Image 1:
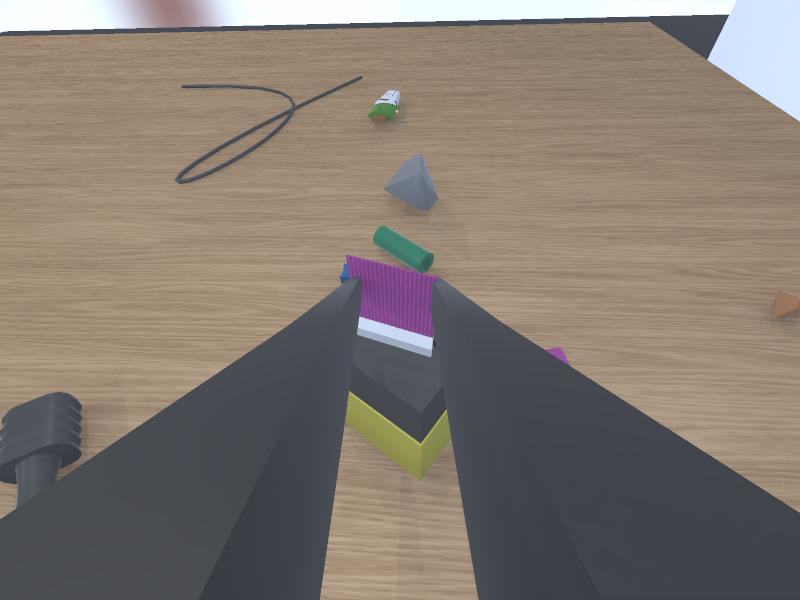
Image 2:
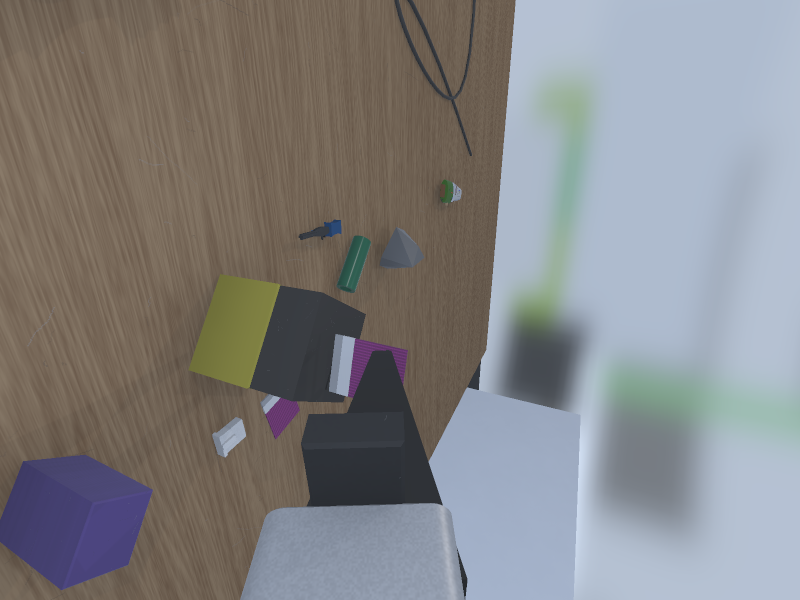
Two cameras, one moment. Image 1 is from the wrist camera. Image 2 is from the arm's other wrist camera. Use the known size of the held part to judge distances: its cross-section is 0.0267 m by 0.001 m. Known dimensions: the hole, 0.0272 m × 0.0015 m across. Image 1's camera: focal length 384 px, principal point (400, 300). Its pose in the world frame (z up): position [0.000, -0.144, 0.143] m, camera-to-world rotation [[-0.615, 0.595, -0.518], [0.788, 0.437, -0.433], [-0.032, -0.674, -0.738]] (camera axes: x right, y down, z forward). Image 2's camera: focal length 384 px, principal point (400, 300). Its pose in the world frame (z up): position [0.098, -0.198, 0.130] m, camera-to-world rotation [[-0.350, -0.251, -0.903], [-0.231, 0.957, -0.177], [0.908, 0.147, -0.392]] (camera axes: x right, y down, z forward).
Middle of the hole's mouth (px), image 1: (416, 332)
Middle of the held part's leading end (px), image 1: (393, 344)
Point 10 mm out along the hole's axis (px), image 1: (416, 315)
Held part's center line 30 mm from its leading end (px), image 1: (391, 279)
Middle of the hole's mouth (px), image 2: (333, 361)
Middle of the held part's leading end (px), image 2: (332, 362)
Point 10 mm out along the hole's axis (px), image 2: (350, 366)
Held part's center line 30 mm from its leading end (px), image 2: (392, 378)
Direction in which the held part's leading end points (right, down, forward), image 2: [-0.92, -0.16, 0.37]
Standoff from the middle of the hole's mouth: 7.8 mm
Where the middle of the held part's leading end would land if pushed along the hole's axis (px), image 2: (318, 359)
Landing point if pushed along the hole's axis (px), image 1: (394, 357)
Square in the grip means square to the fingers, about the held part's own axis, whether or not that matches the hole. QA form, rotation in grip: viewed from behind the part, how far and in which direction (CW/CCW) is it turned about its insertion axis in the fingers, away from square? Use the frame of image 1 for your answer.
22° CW
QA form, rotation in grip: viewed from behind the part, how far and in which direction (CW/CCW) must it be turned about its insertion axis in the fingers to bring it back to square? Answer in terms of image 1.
22° CCW
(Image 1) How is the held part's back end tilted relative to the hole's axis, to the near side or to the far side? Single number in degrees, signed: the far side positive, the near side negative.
1
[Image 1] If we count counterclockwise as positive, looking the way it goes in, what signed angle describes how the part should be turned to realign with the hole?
-17°
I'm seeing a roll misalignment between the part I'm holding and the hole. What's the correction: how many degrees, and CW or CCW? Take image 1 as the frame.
17° CW
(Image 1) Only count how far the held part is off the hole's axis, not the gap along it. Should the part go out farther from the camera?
Yes
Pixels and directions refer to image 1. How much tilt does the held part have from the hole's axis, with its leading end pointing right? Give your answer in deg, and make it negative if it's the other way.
-1
